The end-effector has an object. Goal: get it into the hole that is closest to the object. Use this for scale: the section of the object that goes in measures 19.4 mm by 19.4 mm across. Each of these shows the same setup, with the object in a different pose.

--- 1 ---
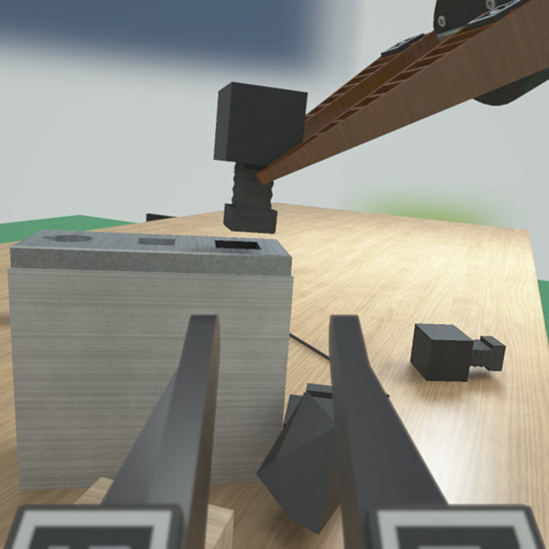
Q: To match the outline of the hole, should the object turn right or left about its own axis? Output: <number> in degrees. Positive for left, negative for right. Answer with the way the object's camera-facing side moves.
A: 7
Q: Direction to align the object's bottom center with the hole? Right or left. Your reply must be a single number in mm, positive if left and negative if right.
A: 5
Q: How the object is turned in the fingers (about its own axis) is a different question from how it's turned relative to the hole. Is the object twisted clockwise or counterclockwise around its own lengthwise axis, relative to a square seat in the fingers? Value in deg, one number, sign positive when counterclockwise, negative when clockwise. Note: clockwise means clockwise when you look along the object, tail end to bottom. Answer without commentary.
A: -3
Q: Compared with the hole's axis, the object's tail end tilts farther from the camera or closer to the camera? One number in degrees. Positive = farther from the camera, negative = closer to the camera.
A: 1
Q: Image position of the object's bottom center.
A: (248, 229)
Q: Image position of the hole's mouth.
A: (237, 244)

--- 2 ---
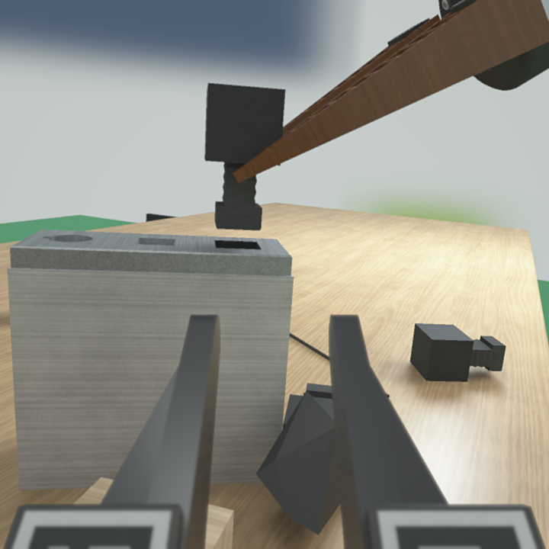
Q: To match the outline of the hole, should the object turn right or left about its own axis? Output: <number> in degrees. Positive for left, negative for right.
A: 0
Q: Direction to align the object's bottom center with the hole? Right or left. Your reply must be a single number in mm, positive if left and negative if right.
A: -1
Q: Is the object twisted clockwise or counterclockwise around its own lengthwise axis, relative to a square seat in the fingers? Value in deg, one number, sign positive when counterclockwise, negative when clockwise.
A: 0
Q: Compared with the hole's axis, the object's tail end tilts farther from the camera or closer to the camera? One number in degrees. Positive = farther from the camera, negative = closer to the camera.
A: 0
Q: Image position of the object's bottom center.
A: (237, 226)
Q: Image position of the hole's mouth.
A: (237, 244)

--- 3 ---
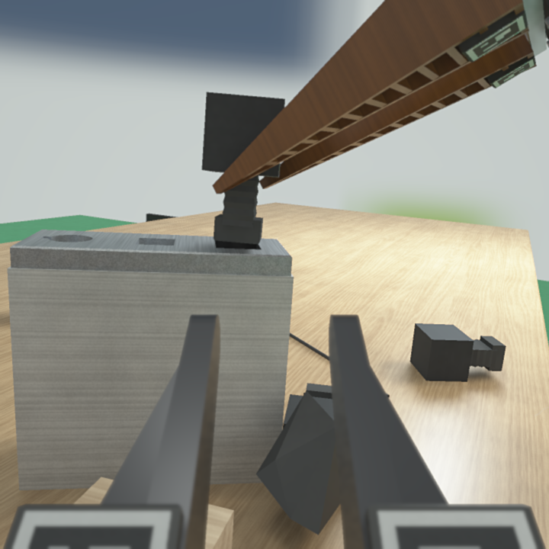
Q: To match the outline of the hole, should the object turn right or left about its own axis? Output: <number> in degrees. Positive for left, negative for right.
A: -9
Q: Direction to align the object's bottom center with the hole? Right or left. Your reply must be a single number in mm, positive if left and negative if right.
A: 0
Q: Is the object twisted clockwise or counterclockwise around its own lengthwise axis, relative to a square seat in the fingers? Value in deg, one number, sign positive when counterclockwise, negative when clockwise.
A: 26
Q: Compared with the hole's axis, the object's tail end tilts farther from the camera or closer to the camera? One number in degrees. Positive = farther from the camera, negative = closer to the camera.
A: 3
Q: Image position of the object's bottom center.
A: (238, 239)
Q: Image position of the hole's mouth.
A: (237, 244)

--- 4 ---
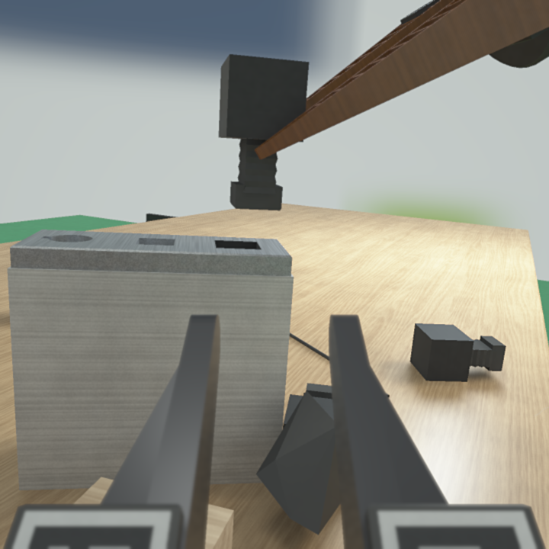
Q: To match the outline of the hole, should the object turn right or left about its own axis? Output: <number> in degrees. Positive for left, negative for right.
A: 3
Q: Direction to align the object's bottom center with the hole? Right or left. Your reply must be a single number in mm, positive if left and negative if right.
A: 7
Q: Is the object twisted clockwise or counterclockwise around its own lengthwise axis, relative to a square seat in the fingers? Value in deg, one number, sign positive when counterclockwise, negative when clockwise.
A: 0
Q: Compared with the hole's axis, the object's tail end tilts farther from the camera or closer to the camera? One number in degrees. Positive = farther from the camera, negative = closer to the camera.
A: 0
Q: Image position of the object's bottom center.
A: (254, 207)
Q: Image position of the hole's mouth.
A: (237, 244)

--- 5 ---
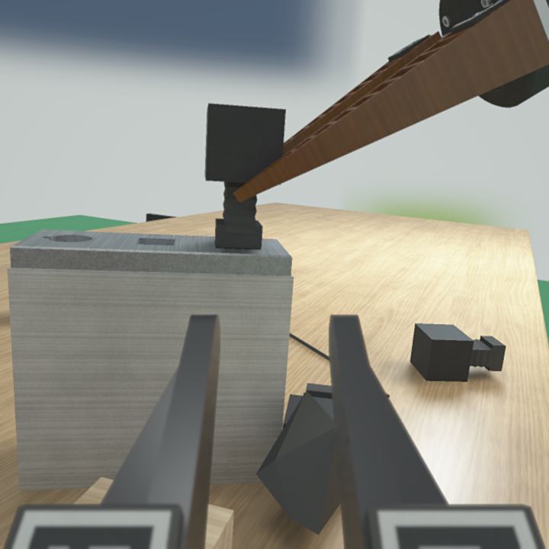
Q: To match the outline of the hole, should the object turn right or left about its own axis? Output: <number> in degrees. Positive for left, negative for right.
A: 0
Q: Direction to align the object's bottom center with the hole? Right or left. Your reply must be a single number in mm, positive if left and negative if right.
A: 0
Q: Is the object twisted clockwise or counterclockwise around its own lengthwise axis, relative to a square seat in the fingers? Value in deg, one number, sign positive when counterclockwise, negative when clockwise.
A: 0
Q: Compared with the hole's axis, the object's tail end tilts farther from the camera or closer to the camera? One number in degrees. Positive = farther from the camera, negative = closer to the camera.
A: 0
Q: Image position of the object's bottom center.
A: (237, 244)
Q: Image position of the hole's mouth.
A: (237, 244)

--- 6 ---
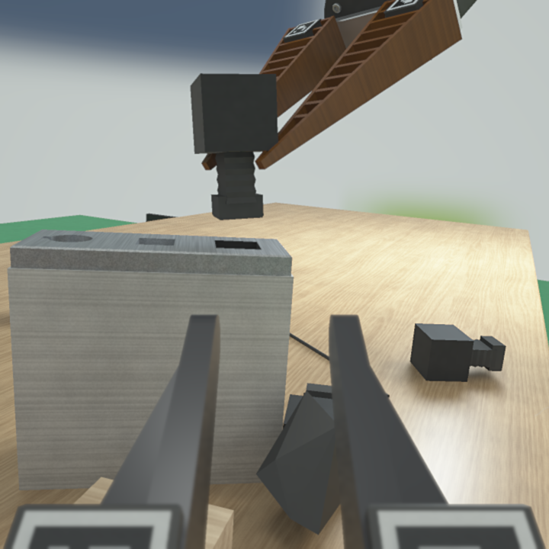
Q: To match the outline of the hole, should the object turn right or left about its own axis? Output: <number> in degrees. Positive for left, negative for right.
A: 7
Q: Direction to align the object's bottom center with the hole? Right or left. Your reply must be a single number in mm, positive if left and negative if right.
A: -1
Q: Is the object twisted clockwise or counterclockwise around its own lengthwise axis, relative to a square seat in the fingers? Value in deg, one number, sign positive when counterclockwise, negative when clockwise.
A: -29
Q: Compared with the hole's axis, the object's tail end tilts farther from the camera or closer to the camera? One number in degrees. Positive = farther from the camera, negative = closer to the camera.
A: 1
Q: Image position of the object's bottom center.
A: (237, 217)
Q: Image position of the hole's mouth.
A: (237, 244)

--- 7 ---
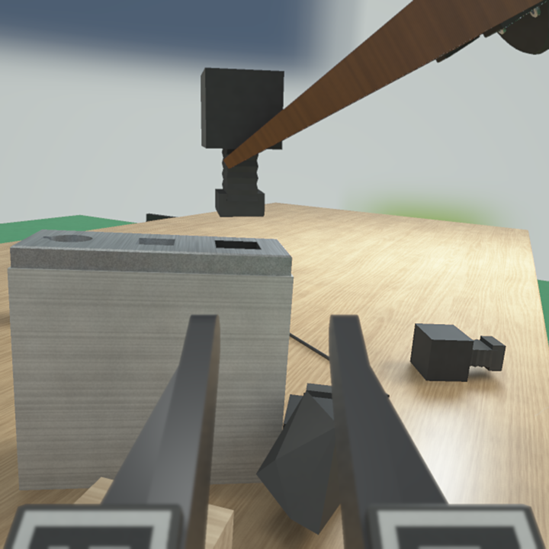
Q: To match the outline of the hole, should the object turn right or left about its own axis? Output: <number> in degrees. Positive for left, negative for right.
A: 3
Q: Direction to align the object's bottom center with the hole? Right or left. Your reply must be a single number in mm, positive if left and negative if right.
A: 0
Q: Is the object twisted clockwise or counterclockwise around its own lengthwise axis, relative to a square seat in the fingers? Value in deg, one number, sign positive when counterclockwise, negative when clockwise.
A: 14
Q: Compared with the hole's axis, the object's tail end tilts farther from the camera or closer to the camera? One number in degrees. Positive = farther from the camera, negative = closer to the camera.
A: -2
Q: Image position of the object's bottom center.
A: (239, 213)
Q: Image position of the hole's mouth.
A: (237, 244)

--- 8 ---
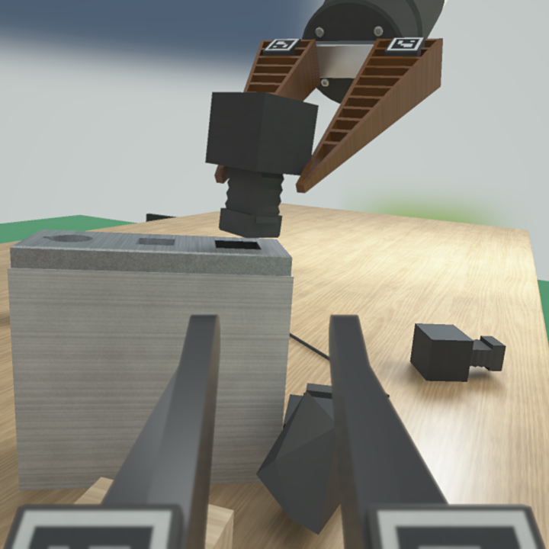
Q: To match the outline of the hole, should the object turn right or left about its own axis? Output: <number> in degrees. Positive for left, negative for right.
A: 35
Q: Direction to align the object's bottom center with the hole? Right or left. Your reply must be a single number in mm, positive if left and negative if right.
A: 5
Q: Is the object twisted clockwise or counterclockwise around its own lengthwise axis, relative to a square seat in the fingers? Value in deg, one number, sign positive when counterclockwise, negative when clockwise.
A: -21
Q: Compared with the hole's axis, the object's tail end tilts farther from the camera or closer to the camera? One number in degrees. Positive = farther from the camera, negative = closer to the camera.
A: 0
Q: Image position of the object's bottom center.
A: (248, 233)
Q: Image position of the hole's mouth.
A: (237, 244)
